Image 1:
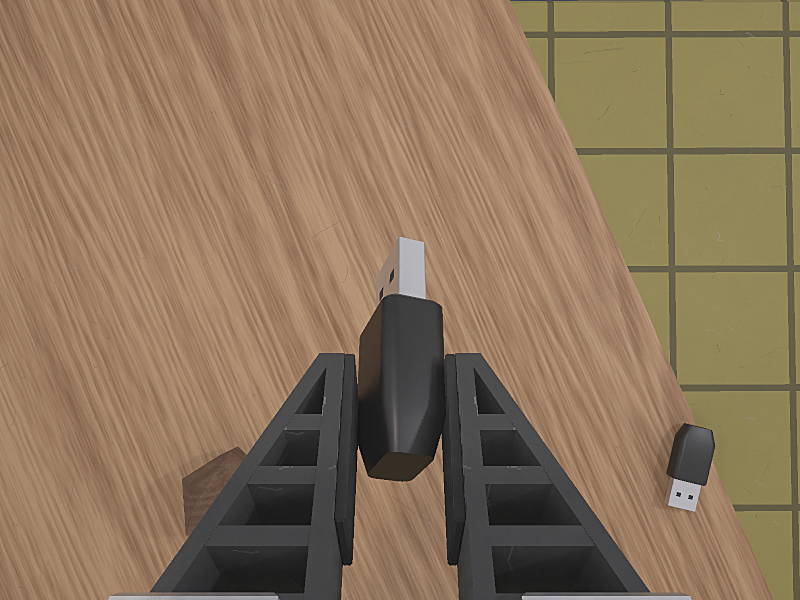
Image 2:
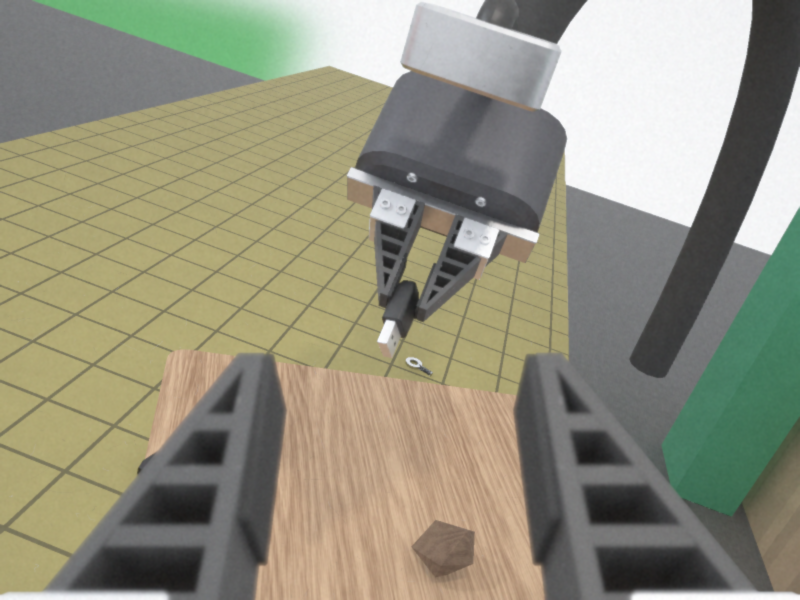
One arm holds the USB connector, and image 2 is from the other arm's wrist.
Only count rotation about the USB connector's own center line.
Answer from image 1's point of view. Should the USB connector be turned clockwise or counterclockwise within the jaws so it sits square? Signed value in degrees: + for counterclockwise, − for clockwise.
19.4

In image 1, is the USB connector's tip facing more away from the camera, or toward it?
Away

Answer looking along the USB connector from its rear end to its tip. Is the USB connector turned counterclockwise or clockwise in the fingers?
Clockwise
